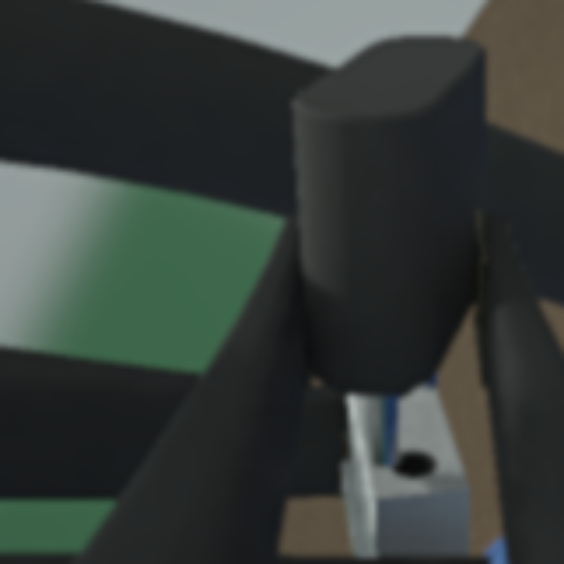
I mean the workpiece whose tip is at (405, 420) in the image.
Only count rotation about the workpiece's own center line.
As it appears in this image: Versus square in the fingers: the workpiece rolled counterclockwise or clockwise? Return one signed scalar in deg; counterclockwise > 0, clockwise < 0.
-17

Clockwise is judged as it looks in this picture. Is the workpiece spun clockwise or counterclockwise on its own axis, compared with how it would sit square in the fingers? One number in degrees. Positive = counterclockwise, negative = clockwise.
-17

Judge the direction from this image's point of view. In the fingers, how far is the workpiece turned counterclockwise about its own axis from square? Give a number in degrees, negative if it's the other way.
-17

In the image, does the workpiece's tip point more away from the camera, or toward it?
Away
